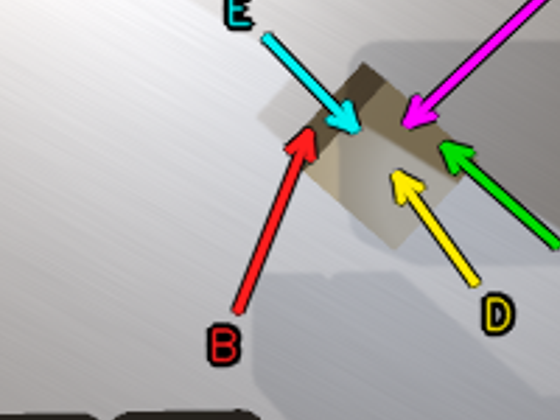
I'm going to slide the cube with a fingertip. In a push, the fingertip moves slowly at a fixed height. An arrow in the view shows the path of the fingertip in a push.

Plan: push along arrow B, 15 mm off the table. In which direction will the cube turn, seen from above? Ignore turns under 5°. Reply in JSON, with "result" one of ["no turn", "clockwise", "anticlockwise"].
{"result": "clockwise"}
